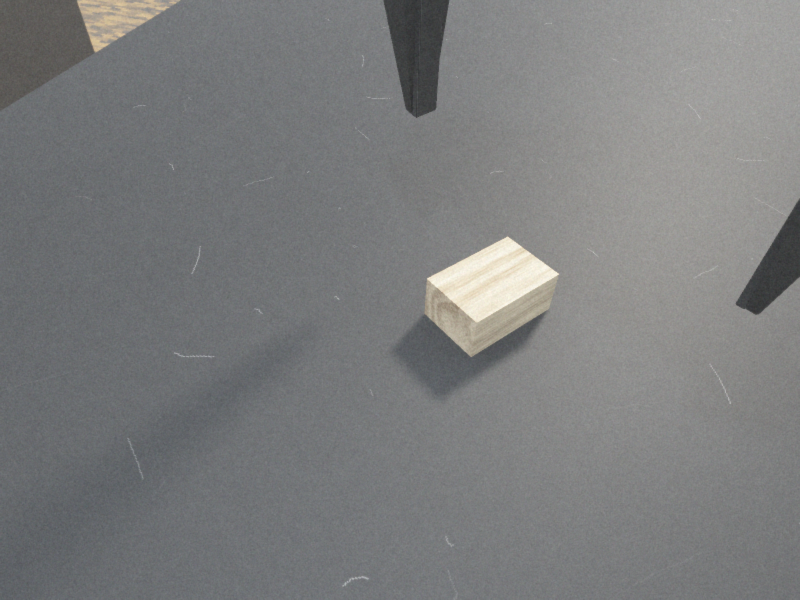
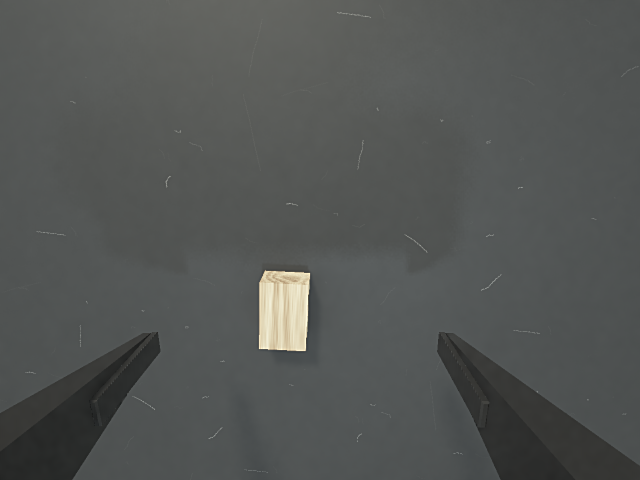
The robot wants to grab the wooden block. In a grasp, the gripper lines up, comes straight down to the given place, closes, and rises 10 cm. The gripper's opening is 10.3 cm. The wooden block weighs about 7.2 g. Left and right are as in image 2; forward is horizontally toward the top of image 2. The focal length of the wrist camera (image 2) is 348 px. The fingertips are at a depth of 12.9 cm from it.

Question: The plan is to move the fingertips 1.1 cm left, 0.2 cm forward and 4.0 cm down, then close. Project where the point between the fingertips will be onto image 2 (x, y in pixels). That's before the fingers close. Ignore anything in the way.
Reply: (280, 293)

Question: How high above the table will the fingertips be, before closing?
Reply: 0.9 cm

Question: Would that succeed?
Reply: Yes.

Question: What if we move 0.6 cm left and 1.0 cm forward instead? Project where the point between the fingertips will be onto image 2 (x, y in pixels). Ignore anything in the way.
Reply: (279, 317)

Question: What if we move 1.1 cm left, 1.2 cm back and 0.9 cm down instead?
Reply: (274, 356)

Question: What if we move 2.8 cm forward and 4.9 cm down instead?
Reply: (304, 236)
